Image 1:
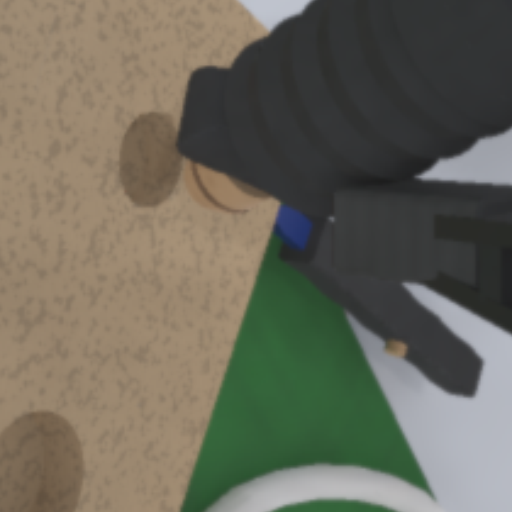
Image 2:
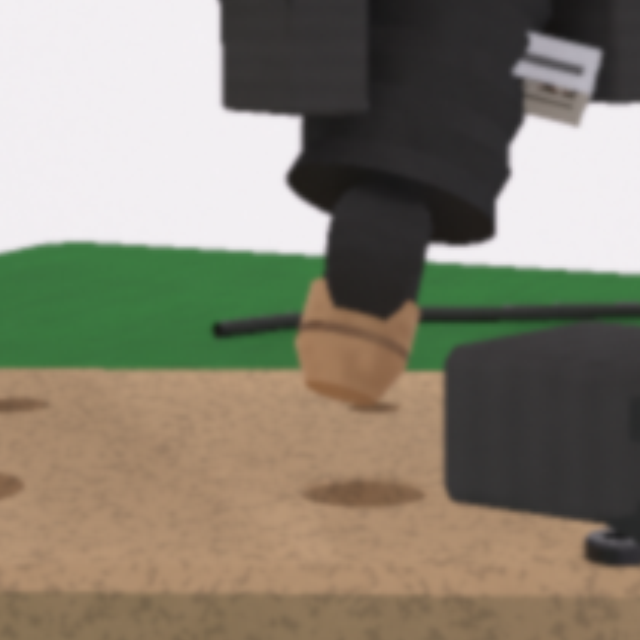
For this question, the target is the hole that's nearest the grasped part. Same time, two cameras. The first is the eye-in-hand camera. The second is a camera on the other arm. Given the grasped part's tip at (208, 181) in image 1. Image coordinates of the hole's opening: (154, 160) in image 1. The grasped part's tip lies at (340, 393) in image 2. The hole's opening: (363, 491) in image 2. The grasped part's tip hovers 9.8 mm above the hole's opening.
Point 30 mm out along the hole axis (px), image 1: (348, 172)
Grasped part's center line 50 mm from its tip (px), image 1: (492, 11)
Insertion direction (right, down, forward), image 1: [-0.81, 0.00, 0.58]
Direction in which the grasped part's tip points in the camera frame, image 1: [-0.60, 0.40, 0.69]
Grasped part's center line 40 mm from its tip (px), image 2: (438, 25)
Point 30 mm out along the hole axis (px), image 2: (363, 187)
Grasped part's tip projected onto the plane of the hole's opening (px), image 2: (340, 492)
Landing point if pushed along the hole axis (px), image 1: (150, 177)

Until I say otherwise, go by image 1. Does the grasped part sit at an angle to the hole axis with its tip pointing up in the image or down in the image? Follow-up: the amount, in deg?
Down, 22.0°

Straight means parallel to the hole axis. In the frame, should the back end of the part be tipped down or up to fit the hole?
down

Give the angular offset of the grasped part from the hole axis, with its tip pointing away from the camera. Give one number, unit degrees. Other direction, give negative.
16.4
